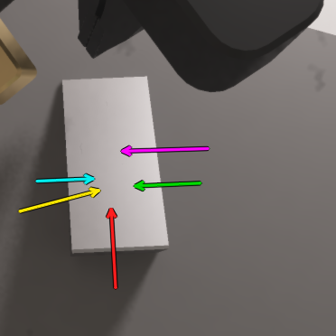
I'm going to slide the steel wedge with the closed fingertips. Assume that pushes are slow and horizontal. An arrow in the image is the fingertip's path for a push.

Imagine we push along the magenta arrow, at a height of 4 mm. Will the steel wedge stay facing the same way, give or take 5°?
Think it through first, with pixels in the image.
The push goes from (207, 148) to (122, 151).
In the image, it goes mostly left.
The center of mass is at (112, 187).
The push's line passes above the center of mass.
Pushing left, above the center of mass, turns it counterclockwise.
Answer: No
